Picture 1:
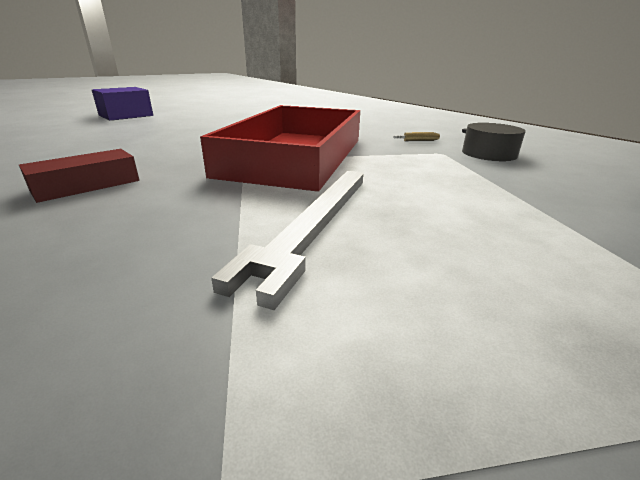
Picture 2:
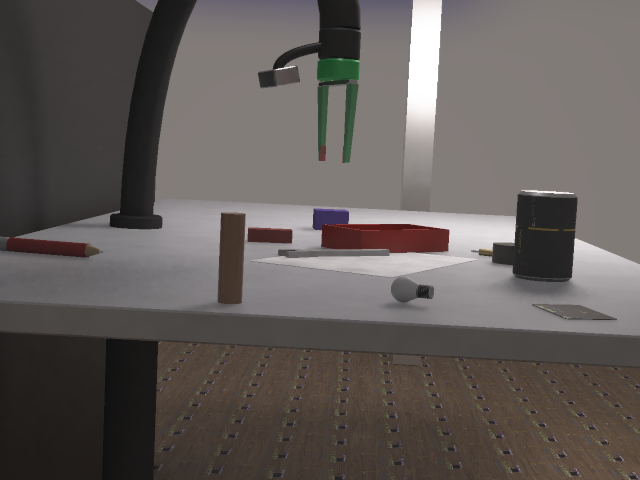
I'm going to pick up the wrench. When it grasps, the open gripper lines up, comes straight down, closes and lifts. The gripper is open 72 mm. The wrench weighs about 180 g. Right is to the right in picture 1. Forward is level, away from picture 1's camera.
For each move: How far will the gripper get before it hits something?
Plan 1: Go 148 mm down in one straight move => About 133 mm
